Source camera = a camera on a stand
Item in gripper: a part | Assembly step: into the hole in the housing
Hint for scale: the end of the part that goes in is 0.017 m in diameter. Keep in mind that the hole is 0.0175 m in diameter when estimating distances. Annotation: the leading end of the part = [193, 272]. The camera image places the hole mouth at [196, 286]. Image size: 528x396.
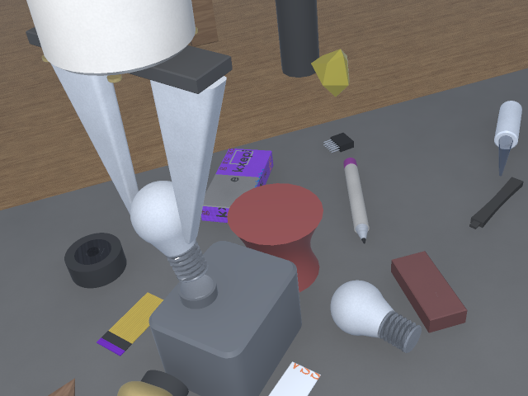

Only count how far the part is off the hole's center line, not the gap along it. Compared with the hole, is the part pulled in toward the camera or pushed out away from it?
Pulled in
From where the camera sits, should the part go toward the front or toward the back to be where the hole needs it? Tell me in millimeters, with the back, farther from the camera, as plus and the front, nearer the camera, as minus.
+4.9 mm
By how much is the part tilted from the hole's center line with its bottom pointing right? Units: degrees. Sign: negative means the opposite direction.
+11
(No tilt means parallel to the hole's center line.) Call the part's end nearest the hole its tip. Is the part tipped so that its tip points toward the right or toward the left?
Its tip points toward the right.
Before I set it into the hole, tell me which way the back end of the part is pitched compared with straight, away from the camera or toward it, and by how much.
Away from the camera by 13°
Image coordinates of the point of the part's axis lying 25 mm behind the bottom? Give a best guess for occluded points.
[173, 232]
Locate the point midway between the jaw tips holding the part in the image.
[164, 228]
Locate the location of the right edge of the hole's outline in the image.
[213, 281]
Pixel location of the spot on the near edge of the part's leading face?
[194, 280]
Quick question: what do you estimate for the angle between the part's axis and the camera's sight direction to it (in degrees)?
60
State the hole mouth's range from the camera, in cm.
31.6 cm
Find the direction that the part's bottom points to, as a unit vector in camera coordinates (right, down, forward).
[0.34, 0.83, 0.44]
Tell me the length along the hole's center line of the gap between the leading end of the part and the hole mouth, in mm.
14.6
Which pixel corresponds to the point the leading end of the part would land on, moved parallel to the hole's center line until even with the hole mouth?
[198, 292]
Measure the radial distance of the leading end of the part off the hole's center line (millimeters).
4.9
